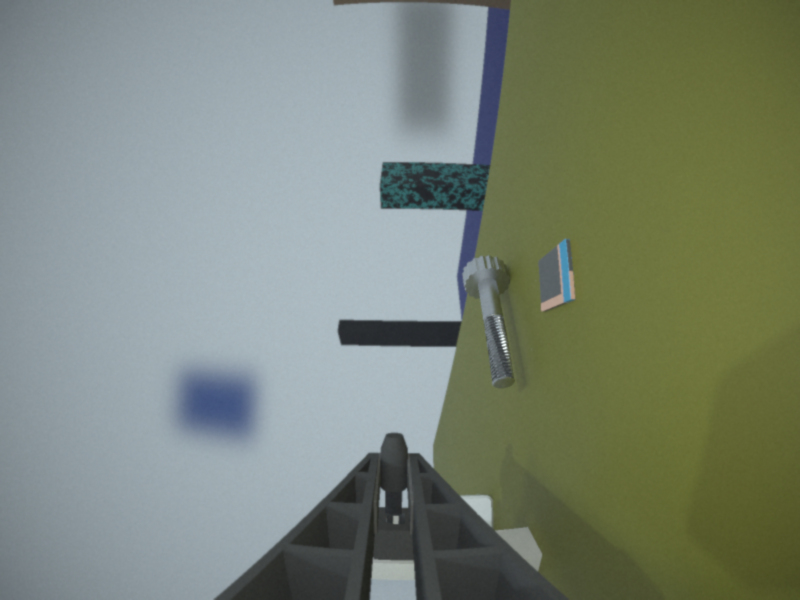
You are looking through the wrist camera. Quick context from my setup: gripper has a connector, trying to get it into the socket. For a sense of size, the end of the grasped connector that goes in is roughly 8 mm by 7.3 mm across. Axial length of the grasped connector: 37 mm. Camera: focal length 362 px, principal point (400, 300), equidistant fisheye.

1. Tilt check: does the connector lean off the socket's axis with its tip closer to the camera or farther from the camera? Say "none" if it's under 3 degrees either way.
none
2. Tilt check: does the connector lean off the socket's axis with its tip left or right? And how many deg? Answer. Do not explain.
0 degrees
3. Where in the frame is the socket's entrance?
(395, 518)
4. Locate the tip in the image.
(393, 510)
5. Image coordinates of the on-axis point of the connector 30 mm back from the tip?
(394, 450)
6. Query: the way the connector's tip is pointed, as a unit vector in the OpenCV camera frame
[-0.01, 1.00, -0.03]
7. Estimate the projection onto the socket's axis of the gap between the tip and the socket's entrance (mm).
4.4 mm
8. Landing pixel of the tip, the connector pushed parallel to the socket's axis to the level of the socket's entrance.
(393, 518)
